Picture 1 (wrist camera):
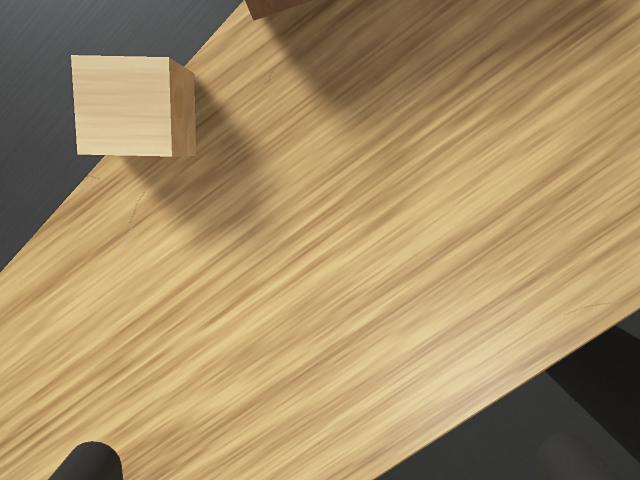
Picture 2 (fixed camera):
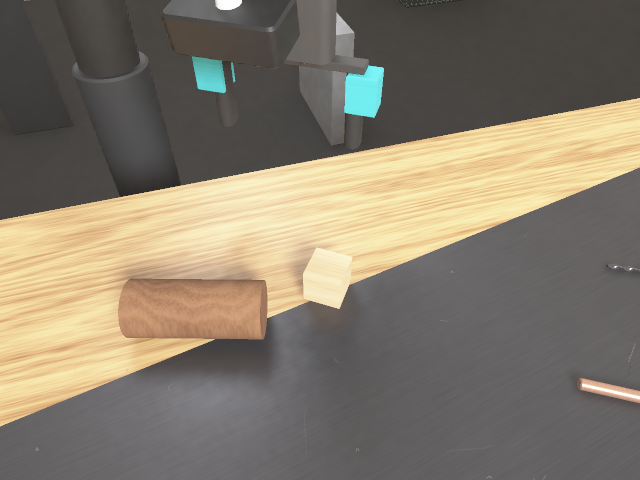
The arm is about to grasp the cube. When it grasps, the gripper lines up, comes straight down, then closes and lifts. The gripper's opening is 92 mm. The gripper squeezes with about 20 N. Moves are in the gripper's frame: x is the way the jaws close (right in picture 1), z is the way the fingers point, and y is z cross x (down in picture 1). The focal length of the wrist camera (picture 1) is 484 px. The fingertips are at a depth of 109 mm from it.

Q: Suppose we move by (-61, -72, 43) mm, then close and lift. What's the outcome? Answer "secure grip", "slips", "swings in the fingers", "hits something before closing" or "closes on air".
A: closes on air
